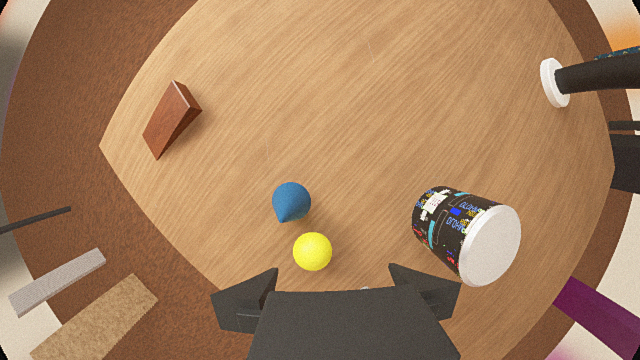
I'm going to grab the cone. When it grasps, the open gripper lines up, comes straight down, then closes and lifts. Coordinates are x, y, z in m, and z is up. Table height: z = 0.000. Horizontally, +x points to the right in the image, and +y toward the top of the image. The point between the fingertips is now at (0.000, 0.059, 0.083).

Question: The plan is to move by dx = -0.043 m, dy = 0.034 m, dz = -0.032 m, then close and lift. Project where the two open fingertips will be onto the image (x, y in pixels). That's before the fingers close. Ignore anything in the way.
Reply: (235, 215) and (332, 214)

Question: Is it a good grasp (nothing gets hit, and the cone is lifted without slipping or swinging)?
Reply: Yes.

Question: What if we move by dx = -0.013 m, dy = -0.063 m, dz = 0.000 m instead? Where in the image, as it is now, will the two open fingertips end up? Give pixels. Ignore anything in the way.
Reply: (270, 324) and (366, 323)

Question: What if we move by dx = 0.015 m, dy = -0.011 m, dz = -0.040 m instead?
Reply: (301, 259) and (389, 255)
